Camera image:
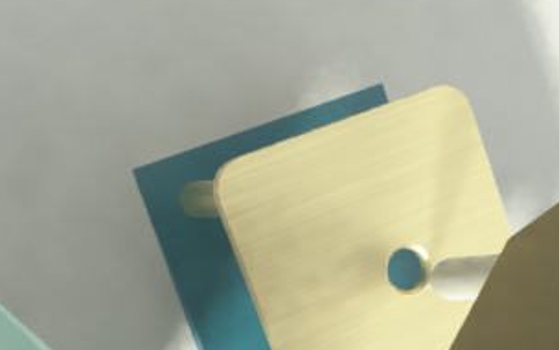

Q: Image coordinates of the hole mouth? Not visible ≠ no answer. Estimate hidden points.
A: [408, 269]
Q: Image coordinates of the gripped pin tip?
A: [429, 279]
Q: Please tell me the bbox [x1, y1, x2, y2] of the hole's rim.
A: [388, 247, 427, 291]
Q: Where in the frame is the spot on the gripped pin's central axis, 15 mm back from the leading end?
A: [472, 277]
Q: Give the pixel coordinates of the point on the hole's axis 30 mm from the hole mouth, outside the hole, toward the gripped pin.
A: [532, 277]
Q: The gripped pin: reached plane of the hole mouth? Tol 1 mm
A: yes
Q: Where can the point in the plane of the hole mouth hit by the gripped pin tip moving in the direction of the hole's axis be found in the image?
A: [428, 279]
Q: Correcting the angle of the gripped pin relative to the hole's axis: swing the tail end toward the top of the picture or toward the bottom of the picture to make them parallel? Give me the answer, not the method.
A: down
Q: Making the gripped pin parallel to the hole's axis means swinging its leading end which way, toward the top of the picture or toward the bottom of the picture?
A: up
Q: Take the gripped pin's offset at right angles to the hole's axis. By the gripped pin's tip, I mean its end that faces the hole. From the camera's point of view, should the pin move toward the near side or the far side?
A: Toward the near side.
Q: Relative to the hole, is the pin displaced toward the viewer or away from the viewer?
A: Away from the viewer
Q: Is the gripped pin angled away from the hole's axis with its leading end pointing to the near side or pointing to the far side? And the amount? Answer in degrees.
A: far side, 8°
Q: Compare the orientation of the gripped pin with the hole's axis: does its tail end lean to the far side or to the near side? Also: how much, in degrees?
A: near side, 8°
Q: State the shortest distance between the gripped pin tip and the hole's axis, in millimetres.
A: 3.4 mm
